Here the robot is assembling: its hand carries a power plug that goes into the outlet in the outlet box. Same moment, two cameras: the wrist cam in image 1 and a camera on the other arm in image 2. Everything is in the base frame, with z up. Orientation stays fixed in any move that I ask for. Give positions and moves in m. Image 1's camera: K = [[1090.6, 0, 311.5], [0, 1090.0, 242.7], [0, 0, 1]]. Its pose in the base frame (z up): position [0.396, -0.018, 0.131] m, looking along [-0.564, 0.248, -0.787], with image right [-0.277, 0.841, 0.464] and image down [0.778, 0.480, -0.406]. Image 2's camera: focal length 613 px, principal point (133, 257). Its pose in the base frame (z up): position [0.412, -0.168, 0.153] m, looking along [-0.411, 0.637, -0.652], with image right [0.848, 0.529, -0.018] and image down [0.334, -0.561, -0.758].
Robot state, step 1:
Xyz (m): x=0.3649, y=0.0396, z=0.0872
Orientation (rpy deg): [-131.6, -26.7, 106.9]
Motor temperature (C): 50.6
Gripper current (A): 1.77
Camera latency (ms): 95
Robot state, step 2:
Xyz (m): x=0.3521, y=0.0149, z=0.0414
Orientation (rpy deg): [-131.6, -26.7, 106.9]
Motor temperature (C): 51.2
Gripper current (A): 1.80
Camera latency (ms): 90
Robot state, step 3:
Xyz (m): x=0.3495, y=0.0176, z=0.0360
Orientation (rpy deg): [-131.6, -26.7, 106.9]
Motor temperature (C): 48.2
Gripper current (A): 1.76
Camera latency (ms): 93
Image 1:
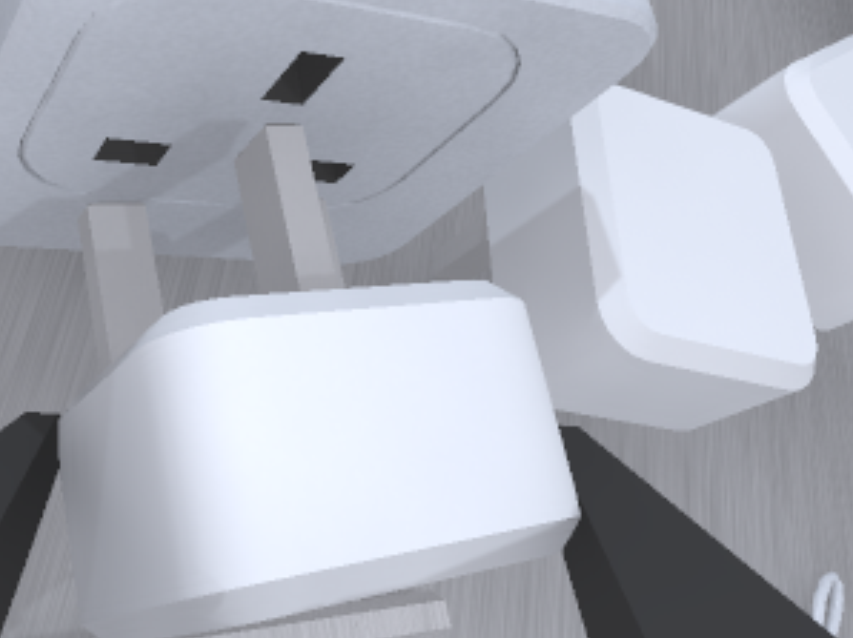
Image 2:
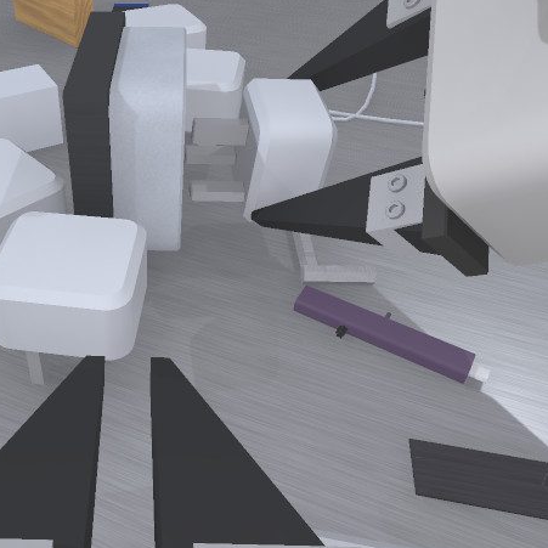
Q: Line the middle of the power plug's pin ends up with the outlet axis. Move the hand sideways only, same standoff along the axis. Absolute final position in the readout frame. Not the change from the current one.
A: x=0.3492, y=0.0182, z=0.0427

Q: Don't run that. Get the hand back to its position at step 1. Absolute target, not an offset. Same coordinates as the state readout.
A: x=0.3649, y=0.0396, z=0.0872

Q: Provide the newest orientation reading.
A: [-131.6, -26.7, 106.9]
